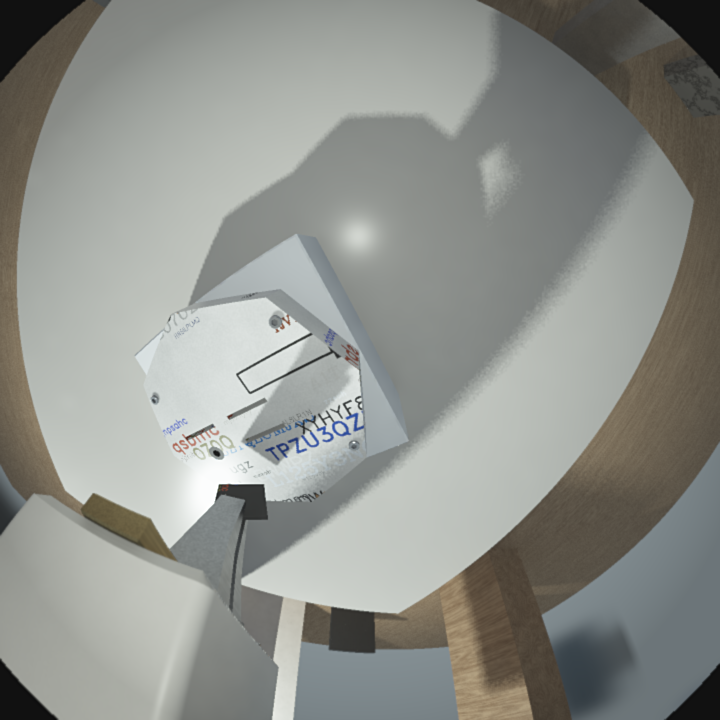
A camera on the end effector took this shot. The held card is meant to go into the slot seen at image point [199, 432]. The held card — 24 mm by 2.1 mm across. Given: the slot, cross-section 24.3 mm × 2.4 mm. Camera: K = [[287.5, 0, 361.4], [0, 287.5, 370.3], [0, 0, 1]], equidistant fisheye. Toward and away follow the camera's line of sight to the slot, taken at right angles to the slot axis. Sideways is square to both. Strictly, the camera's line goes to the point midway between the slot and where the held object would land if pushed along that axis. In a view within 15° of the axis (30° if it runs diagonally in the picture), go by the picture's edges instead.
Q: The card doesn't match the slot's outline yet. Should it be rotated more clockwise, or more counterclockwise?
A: It should be rotated more counterclockwise.
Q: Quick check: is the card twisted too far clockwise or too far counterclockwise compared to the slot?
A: clockwise
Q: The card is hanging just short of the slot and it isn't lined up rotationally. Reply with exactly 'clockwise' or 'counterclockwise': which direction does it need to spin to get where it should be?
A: counterclockwise
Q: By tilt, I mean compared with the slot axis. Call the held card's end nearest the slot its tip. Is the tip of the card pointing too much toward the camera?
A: No
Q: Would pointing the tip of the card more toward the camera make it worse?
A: No
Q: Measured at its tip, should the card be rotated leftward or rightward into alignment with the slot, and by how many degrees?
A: Rightward, 4°
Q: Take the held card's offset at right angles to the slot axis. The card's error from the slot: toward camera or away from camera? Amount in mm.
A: Away from camera, 6.4 mm.
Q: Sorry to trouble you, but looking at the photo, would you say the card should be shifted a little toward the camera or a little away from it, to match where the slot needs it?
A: toward
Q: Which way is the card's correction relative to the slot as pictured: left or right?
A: Left
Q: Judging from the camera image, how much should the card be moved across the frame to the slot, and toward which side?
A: 32.4 mm toward the left
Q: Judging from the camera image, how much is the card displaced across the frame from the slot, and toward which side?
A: 32.4 mm toward the right
